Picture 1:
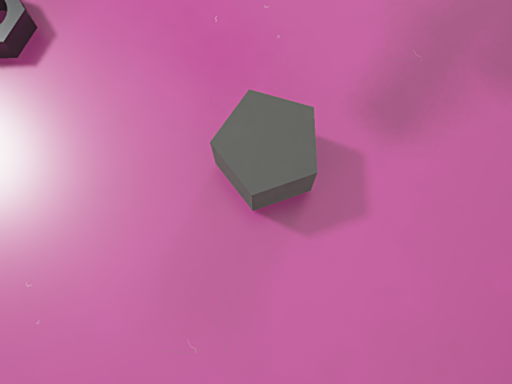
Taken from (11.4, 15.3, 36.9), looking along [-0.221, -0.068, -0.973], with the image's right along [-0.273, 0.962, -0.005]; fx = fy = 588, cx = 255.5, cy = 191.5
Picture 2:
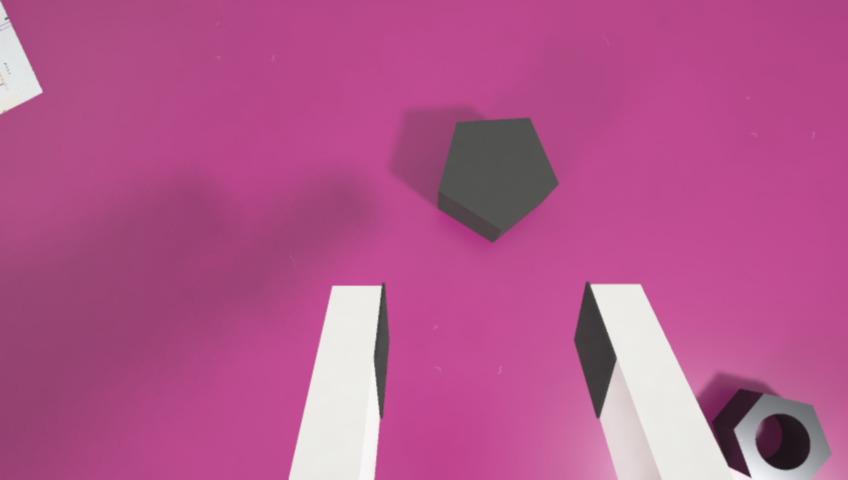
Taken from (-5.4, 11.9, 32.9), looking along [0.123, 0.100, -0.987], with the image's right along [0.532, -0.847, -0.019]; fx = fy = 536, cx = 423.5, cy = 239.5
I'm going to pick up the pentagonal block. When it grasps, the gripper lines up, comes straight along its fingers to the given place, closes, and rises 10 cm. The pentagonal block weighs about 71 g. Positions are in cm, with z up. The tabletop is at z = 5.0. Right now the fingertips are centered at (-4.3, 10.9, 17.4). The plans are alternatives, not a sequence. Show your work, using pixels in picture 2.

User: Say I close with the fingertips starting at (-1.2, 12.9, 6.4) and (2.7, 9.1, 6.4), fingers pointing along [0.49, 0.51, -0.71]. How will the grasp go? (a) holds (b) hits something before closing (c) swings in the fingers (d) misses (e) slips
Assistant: Open fingertips: (460, 243) and (567, 217)
Their height above the table: 1.4 cm
Way in: clear.
The fingers overlap it by 1.4 cm from their tips.
They meet a corner or a slope.
That's too steep for friction to hold.
Answer: e

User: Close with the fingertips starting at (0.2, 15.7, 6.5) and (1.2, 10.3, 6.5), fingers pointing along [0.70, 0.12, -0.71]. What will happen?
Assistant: Open fingertips: (429, 190) and (531, 230)
Their height above the table: 1.5 cm
Way in: clear.
The fingers overlap it by 2.4 cm from their tips.
Width at the pads: 4.5 cm
Once gripped, the pads press on it about 20° from head-on.
Weight: about 71 g
Center of mass: (492, 179)
The pads can hold that.
Answer: It's held firmly, and lifts cleanly.

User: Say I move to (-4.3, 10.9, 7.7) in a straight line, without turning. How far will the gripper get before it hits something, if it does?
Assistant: Path of the gripper's tip: (483, 312) to (464, 317)
Height above the table: 12.4 cm to 2.7 cm
Nothing is in the way.
Answer: All the way

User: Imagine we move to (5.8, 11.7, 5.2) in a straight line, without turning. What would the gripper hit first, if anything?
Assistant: Path of the gripper's tip: (483, 312) to (547, 149)
Height above the table: 12.4 cm to 0.2 cm
After 10.2 cm, a finger hits the pentagonal block at (469, 208).
Answer: The pentagonal block

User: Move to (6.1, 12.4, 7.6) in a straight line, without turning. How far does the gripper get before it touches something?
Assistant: Path of the gripper's tip: (483, 312) to (550, 120)
Height above the table: 12.4 cm to 2.6 cm
After 11.5 cm, a finger hits the pentagonal block at (478, 167).
Answer: About 11.5 cm

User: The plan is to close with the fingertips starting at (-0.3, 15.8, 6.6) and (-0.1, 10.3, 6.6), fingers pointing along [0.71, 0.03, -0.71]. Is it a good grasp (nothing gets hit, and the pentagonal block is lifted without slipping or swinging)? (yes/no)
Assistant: Open fingertips: (421, 197) and (517, 251)
Their height above the table: 1.6 cm
Way in: clear.
The fingers overlap it by 1.1 cm from their tips.
Width at the pads: 3.8 cm
Once gripped, the pads press on it about 20° from head-on.
Weight: about 71 g
Center of mass: (492, 179)
The pads can hold that.
Answer: yes
